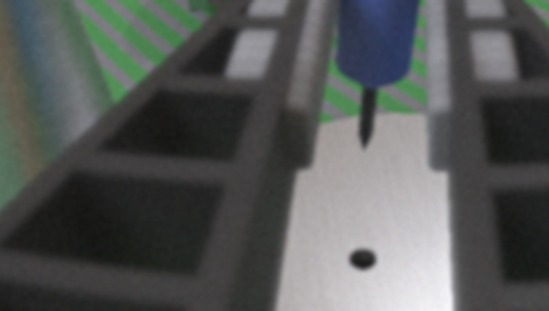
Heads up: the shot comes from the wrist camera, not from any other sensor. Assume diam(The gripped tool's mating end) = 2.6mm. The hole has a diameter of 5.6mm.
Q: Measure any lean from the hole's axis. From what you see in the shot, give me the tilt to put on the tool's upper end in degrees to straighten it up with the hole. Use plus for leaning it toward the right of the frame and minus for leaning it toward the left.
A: -4°
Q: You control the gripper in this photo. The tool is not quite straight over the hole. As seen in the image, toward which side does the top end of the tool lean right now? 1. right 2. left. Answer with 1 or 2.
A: 1
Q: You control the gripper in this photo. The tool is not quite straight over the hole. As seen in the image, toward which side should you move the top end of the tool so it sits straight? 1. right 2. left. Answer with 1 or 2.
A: 2
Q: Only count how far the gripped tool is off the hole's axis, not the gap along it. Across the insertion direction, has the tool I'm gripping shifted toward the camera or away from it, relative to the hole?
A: It has shifted toward the camera.
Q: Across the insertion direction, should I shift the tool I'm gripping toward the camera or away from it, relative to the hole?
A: I should shift it away from the camera.
